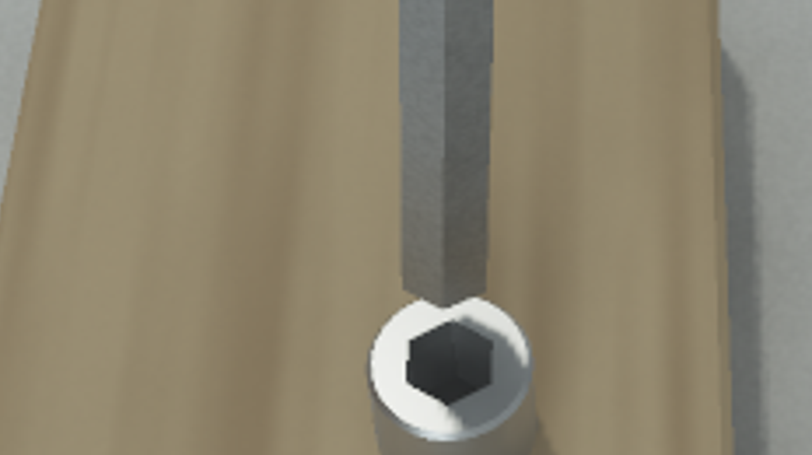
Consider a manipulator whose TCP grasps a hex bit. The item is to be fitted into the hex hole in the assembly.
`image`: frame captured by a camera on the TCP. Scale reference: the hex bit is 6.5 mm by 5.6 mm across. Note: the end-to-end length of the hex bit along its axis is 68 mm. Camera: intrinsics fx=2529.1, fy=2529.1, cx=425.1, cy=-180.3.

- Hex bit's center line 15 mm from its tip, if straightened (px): x=431, y=145
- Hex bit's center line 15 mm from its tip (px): x=446, y=126
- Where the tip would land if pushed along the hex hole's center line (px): x=449, y=320
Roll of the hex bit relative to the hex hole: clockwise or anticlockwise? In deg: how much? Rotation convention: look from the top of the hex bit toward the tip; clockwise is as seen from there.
0°
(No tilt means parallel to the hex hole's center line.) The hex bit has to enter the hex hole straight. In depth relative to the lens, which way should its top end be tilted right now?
Toward the lens
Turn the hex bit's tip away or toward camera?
away
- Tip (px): x=444, y=275
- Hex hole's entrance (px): x=449, y=362
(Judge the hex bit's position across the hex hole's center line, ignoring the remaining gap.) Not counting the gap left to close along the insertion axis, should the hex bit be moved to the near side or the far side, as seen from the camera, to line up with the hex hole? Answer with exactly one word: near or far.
near
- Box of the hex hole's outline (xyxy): [405, 321, 492, 403]
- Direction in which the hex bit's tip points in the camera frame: [0.00, 0.75, 0.67]
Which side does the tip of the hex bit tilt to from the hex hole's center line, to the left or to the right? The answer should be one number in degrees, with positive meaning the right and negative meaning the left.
-4
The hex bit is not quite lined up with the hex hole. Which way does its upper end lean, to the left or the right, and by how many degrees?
To the right, 4°
